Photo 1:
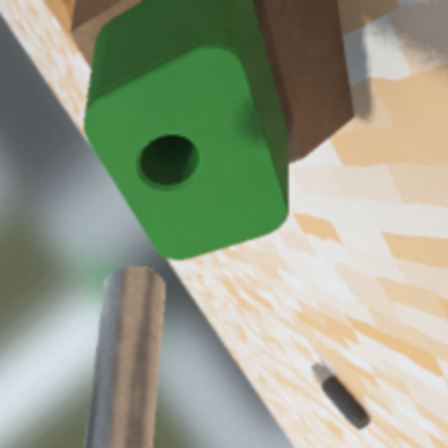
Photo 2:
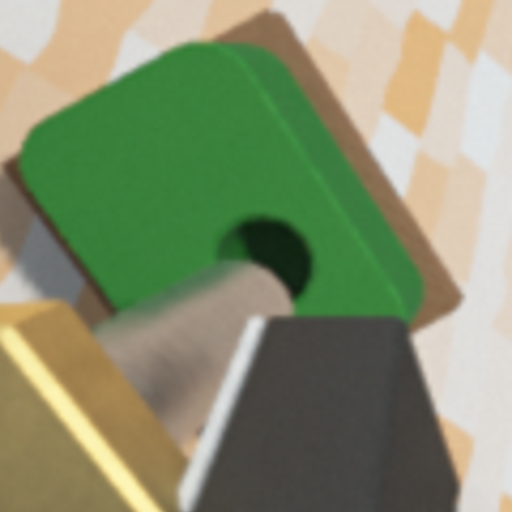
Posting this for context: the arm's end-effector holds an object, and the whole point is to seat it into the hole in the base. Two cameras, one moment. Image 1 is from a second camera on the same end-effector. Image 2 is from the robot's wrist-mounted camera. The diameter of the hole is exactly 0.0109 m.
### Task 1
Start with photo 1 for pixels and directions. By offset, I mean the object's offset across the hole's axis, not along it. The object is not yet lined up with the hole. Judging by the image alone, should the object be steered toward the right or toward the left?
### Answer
Toward the right

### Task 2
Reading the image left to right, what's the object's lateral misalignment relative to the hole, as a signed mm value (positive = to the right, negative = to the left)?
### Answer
-4 mm
